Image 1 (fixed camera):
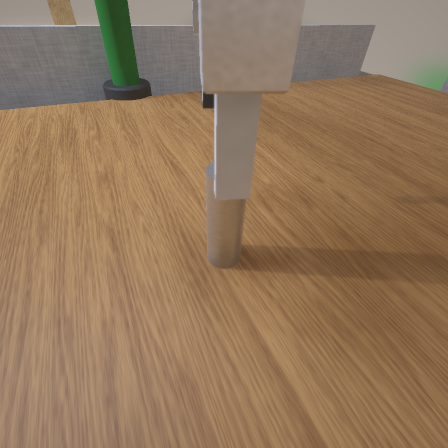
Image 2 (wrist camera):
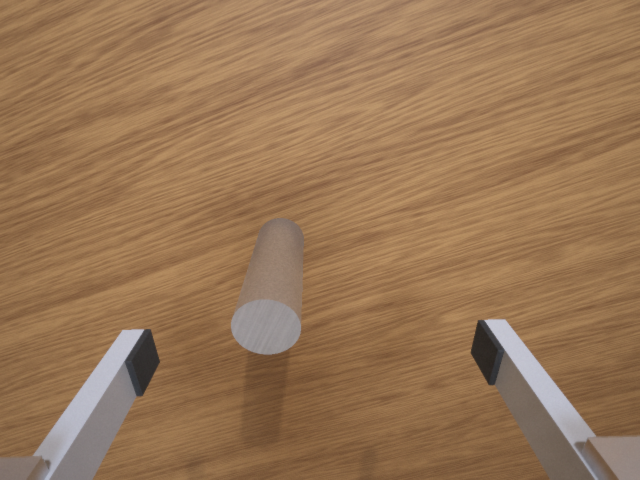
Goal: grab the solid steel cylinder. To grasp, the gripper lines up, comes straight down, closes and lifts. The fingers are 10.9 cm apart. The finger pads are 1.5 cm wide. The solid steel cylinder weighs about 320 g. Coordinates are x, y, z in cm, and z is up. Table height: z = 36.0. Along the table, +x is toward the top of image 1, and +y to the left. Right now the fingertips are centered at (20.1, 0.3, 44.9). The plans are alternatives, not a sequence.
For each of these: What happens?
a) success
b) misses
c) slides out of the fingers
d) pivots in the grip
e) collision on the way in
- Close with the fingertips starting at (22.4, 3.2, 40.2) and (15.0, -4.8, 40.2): a
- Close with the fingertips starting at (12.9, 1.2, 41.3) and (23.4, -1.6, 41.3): a
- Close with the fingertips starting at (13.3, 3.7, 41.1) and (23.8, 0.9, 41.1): b
